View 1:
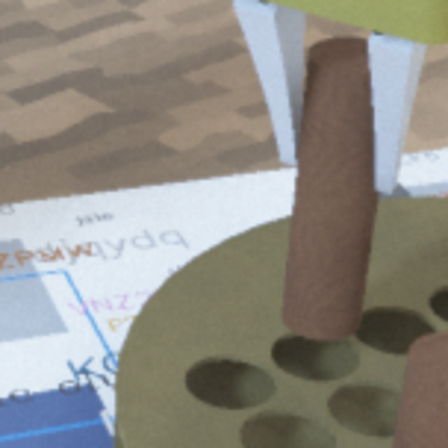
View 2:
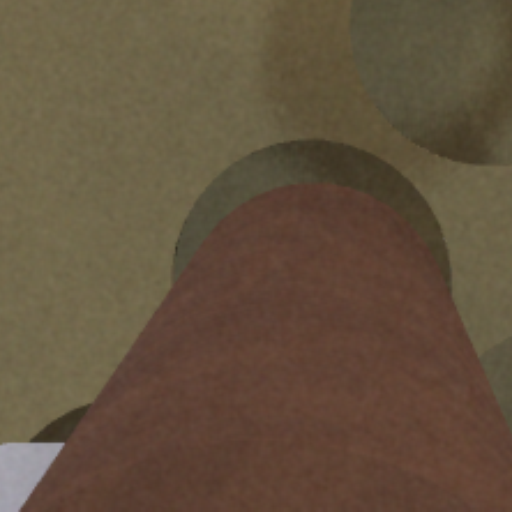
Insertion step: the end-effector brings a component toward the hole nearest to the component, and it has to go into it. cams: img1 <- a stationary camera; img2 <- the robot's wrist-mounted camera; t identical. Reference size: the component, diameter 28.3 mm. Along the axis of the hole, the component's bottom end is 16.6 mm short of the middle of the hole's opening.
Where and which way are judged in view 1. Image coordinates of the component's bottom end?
(320, 318)
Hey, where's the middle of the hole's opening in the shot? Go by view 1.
(315, 355)
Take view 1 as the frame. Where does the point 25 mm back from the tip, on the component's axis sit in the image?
(328, 256)
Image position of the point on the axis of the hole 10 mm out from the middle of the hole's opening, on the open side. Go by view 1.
(318, 331)
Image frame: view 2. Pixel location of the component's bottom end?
(314, 319)
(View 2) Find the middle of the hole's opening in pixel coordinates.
(311, 281)
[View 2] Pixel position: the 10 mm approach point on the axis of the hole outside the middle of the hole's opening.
(309, 297)
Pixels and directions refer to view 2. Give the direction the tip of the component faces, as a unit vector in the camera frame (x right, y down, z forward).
[0.04, 0.11, 0.99]
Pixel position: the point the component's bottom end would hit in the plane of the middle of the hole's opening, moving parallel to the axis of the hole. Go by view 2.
(316, 291)
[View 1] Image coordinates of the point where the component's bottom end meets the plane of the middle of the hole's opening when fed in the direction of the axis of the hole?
(316, 357)
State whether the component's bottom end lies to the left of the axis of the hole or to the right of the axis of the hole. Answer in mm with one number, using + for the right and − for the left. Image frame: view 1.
0.3
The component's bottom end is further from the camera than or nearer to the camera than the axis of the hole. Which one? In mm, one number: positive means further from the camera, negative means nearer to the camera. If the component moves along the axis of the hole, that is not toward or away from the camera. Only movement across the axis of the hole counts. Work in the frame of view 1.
-1.3
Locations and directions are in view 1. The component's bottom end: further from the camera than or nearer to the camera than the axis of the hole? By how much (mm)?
1.3 mm nearer
